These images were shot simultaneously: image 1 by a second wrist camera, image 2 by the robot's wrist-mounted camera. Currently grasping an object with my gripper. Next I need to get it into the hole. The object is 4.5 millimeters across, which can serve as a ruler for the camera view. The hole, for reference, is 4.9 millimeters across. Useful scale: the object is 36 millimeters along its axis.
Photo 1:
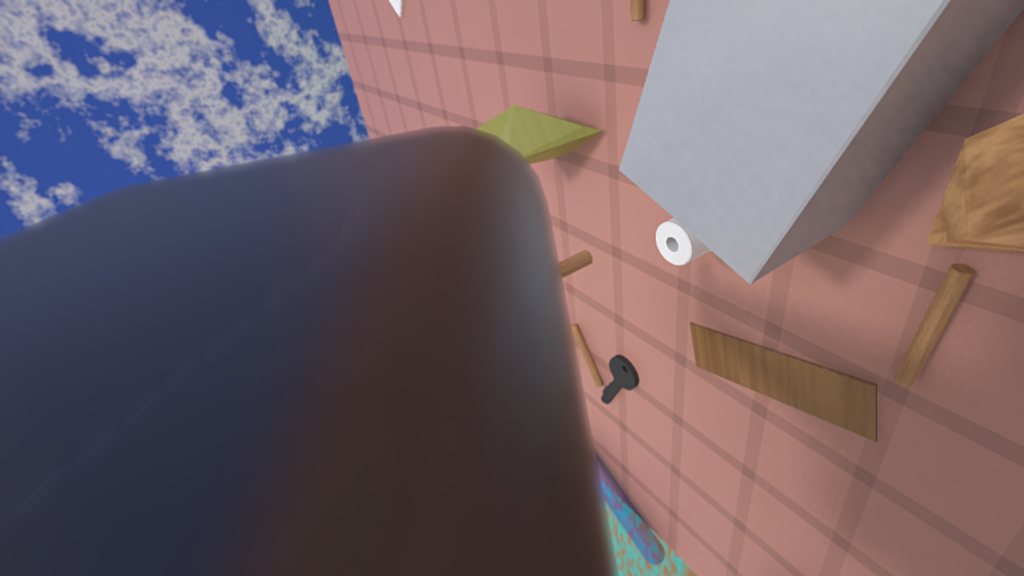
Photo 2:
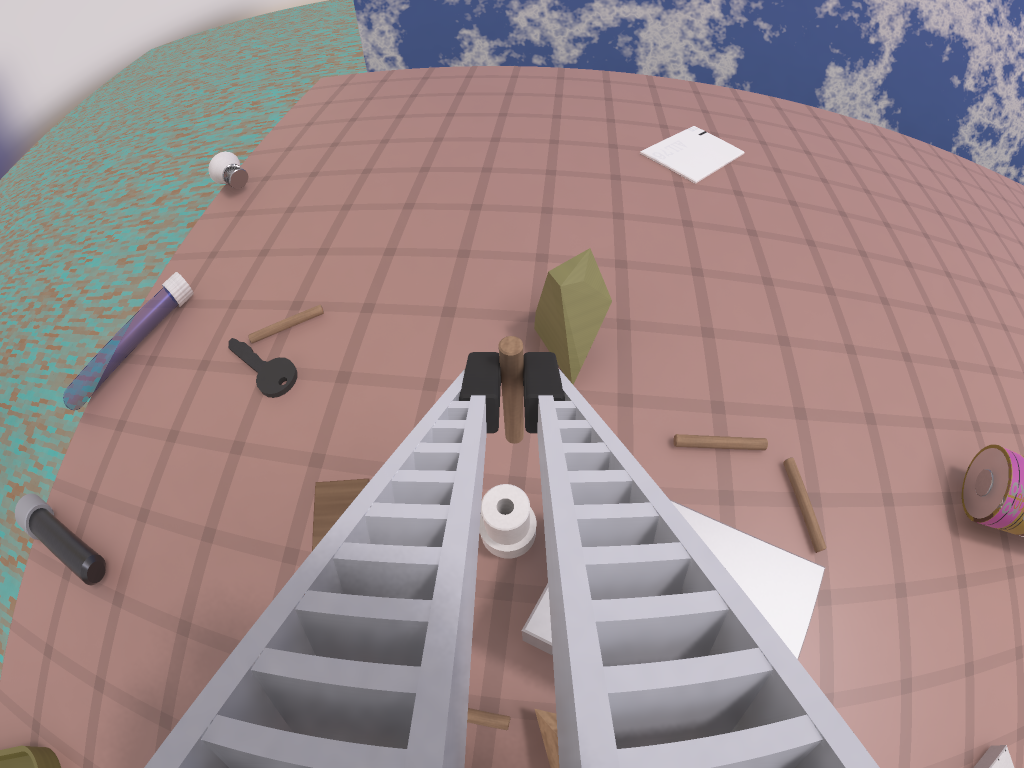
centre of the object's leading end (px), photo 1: [588, 256]
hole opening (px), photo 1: [672, 244]
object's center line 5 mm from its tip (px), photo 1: [575, 263]
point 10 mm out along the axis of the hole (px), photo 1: [647, 257]
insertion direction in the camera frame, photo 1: [0.83, -0.40, 0.39]
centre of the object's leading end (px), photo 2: [514, 436]
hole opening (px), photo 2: [505, 506]
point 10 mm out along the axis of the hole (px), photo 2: [503, 494]
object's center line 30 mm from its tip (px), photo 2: [511, 364]
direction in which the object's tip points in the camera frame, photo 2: [0.02, 0.55, 0.84]
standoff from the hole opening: 23.6 mm
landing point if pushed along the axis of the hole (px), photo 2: [516, 473]
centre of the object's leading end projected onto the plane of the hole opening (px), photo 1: [647, 227]
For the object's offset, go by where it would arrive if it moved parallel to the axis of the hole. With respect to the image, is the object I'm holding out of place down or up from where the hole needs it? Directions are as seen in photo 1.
up
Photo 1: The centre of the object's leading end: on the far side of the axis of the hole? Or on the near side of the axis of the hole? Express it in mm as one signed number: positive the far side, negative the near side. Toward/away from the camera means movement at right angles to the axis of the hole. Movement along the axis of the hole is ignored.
6.7
